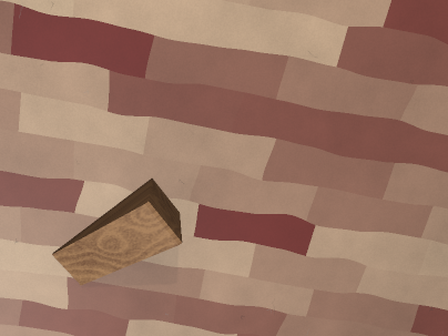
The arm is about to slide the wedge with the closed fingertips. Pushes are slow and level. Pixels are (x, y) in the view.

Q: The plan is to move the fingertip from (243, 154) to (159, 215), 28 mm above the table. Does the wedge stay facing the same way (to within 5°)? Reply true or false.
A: true

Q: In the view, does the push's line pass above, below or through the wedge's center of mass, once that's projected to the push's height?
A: Through it

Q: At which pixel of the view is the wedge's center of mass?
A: (127, 231)
